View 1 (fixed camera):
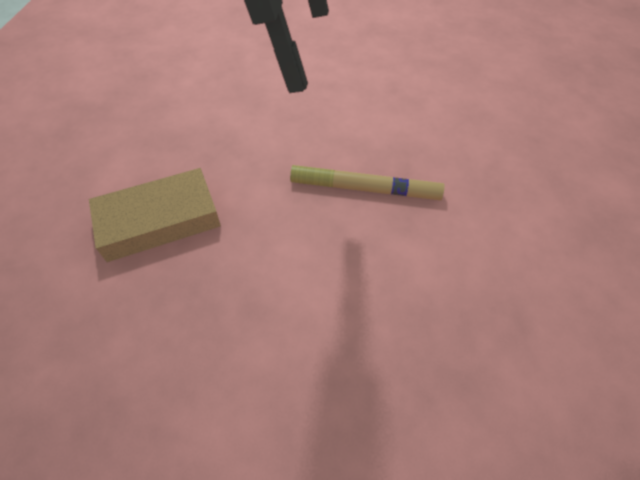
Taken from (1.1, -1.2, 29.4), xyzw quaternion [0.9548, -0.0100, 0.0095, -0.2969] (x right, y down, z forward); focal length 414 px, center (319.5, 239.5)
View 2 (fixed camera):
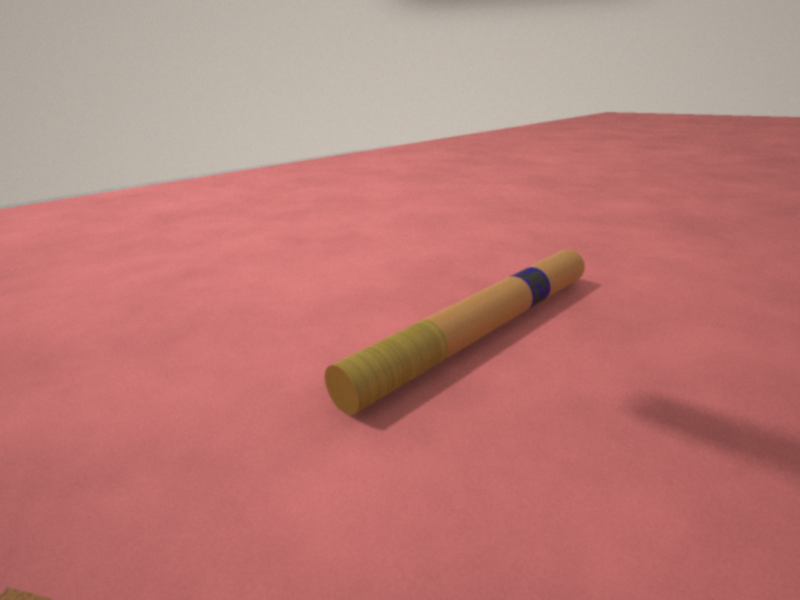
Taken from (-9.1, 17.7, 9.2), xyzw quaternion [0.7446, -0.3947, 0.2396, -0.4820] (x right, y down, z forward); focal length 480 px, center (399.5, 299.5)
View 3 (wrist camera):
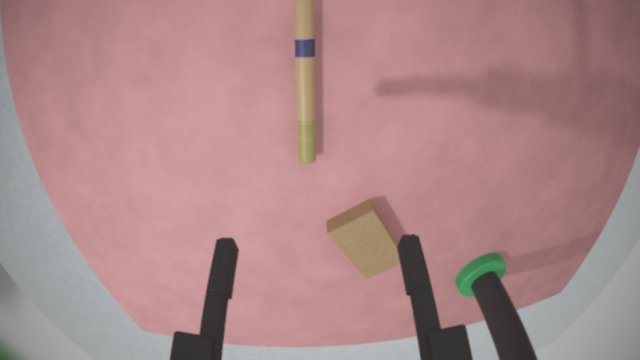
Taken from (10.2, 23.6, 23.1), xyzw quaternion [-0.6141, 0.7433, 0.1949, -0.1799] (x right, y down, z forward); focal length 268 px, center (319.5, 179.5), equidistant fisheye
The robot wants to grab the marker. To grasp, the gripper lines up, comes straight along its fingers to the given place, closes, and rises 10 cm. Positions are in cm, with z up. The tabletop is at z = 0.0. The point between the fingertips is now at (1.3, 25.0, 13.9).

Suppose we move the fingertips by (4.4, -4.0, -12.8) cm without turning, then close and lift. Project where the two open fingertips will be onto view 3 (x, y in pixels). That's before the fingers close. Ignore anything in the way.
(304, 84) and (399, 86)

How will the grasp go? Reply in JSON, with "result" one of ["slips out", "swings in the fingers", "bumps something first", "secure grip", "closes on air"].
{"result": "bumps something first"}
